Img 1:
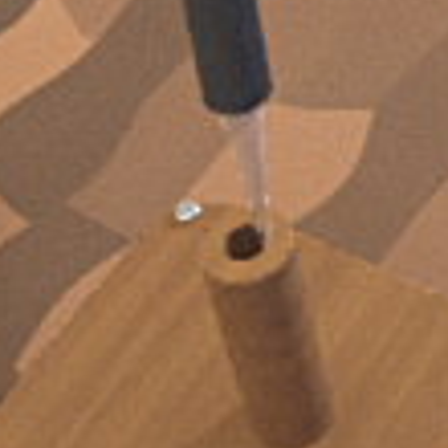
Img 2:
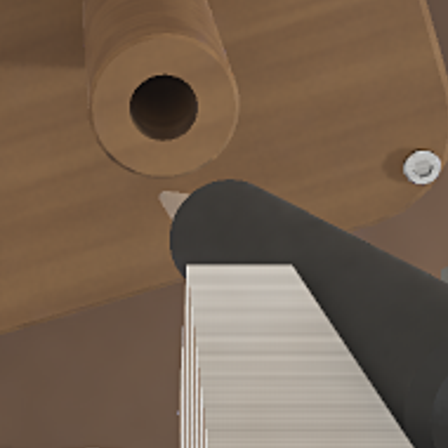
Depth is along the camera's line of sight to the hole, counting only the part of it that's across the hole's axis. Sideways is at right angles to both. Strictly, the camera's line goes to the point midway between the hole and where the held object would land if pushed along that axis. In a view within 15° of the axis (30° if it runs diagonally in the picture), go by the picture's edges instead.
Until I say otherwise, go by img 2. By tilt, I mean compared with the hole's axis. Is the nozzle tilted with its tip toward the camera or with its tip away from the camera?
It's tilted 8° with its tip away from the camera.
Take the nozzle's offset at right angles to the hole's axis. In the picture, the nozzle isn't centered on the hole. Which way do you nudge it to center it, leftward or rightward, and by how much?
Rightward, 1 mm
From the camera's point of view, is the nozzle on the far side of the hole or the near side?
The far side
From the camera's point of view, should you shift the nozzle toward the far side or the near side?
The near side
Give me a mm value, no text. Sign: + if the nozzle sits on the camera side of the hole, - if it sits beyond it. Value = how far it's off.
-7
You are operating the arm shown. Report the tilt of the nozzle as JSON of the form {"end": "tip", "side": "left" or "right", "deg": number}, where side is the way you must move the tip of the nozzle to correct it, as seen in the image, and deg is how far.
{"end": "tip", "side": "right", "deg": 9}
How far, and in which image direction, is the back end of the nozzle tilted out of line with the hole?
9° to the right
